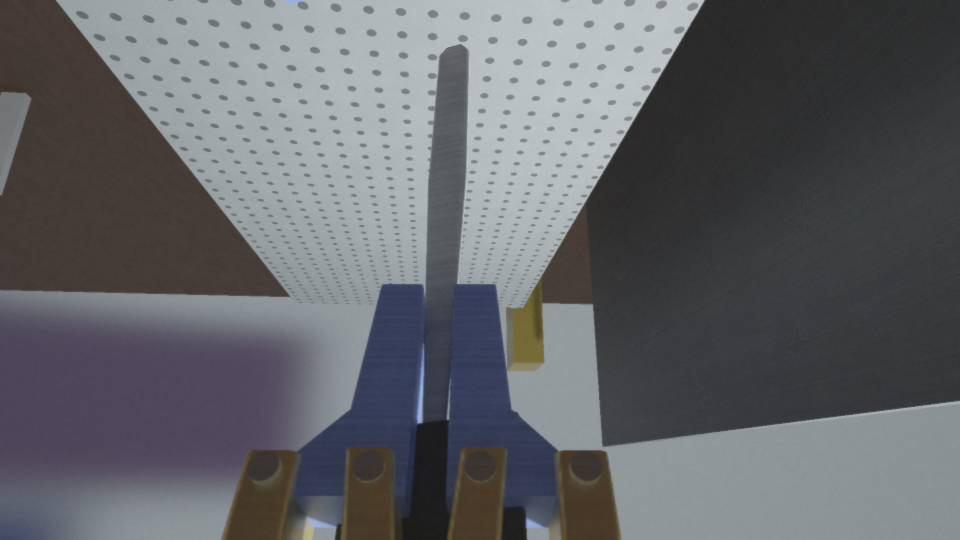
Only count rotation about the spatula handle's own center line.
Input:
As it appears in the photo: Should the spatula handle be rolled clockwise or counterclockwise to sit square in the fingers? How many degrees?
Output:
Clockwise, 16°
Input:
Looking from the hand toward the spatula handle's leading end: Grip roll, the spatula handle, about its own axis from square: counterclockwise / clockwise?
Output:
Counterclockwise
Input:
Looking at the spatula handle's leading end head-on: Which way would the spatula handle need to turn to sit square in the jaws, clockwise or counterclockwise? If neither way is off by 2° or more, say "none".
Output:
Counterclockwise
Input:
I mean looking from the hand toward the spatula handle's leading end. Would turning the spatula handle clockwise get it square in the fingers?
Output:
Yes
